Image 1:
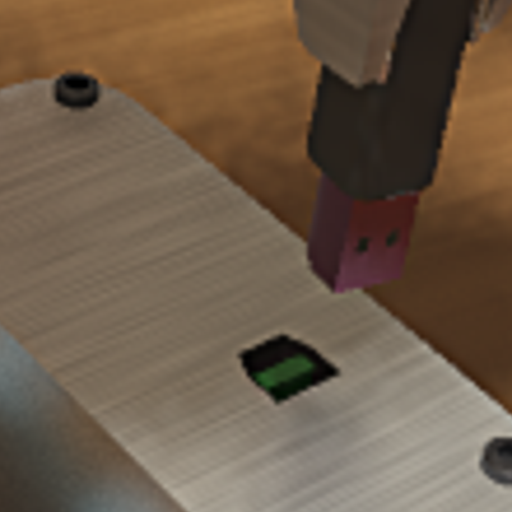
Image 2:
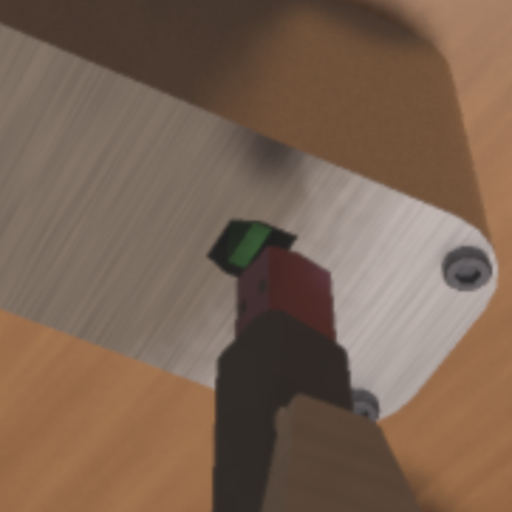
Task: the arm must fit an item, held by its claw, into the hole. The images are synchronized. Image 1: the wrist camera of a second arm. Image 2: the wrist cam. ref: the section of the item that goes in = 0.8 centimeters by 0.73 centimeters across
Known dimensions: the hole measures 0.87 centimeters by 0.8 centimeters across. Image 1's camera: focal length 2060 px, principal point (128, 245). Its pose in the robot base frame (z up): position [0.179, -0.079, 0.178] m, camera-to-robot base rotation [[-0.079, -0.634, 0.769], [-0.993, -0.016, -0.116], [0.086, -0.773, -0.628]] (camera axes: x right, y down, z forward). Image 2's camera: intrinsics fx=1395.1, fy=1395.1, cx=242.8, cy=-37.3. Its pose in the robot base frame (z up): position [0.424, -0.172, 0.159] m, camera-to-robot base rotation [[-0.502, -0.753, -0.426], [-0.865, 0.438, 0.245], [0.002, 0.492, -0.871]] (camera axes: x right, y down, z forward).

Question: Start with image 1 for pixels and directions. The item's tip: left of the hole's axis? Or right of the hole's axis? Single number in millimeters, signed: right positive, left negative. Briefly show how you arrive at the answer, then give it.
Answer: Tip at (347, 267), hole at (284, 365)
Gap along the axis ≈ 10.6 mm
Pushed straight in, it lands at (332, 346)
Its miss has a component of 42.5 px right
Scale that way ≈ 9.75 px/mm
Offset = 42.5 / 9.75 = 4.4 mm
So: 4.4

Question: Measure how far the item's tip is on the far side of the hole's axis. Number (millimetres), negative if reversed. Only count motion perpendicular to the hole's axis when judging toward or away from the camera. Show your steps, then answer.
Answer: Image 1: tip at (347, 267), hole at (284, 365)
Image 2: tip at (280, 278), hole at (249, 250)
Let g be the gap along the axis, d the offset away from image 1's camera, and s the offset to the right in image 1
s ≈ 4.4 mm
In image 1 it looks 10.9 mm out along the axis: 0.75 g + 0.66 d - 0.01 s = 10.9
In image 2 it looks 2.9 mm out along the axis: 0.66 g - 0.73 d - 0.18 s = 2.9
Solving: g = 10.6 mm, d = 4.5 mm
So: 4.5

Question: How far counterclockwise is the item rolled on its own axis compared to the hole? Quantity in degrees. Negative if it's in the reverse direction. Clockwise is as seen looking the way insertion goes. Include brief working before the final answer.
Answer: Across its tip, its midline runs from (314, 275) to (380, 259)
Matched to the hole, that would run from (318, 279) to (376, 256)
So it's rolled about 9° clockwise
So: -9

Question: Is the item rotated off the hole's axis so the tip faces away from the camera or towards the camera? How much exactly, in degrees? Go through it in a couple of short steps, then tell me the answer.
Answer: Tip at (347, 267)
20 mm back along its center line: (383, 98)
If it were straight, that would be at (380, 105)
The difference has a component of 7.5 px away from the camera
At about 5.92 px/mm, that's 7.5 / 5.92 = 1.3 mm
Its rear end leans asin(1.3 / 20) = 4° that way, so its tip points towards the camera
So: Towards, 4°

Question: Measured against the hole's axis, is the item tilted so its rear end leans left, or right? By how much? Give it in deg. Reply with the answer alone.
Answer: Right, 1°
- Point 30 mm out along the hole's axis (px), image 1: (328, 128)
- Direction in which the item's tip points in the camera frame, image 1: [-0.11, 0.81, 0.58]
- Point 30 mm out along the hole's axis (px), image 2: (251, 463)
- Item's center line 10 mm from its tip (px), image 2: (281, 343)
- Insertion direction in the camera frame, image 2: [0.00, -0.49, 0.87]
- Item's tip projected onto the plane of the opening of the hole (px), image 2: (277, 213)

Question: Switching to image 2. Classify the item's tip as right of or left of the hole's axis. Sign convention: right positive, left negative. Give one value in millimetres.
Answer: 3.2

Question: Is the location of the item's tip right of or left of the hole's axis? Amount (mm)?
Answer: Right, 3.2 mm
